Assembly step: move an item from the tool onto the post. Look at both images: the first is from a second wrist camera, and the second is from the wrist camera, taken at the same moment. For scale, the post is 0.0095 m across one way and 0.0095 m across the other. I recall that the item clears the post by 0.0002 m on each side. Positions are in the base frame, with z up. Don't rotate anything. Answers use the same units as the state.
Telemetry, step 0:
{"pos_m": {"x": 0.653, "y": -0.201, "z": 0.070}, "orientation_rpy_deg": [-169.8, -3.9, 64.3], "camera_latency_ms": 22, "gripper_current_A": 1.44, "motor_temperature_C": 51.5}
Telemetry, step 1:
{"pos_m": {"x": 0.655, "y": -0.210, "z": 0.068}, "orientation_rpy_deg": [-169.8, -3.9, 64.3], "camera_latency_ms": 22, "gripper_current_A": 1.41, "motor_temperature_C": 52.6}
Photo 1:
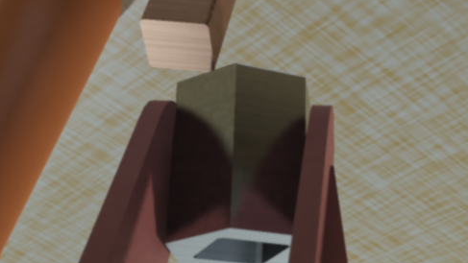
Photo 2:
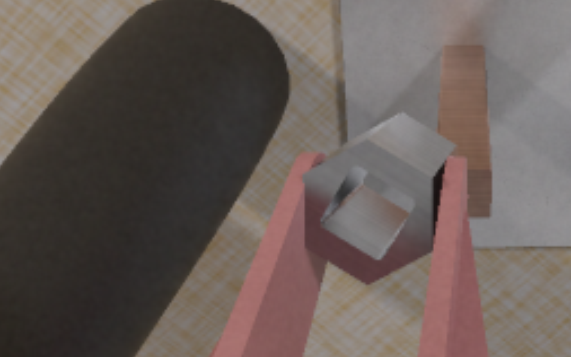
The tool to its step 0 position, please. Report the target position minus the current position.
{"x": -0.002, "y": 0.009, "z": 0.002}
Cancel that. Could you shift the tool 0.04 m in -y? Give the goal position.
{"x": 0.655, "y": -0.250, "z": 0.068}
